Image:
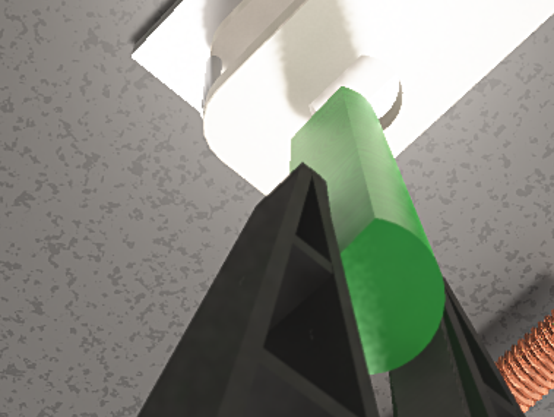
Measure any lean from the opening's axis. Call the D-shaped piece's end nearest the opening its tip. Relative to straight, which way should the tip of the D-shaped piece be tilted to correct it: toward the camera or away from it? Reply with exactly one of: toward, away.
toward
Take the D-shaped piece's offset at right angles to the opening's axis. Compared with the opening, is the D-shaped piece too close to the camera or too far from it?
Too far
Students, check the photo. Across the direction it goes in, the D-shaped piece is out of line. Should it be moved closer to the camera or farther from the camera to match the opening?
Closer
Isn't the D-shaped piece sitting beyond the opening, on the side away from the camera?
Yes
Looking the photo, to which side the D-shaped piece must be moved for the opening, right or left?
Right
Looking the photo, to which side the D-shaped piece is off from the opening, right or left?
Left
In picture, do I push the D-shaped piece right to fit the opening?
Yes
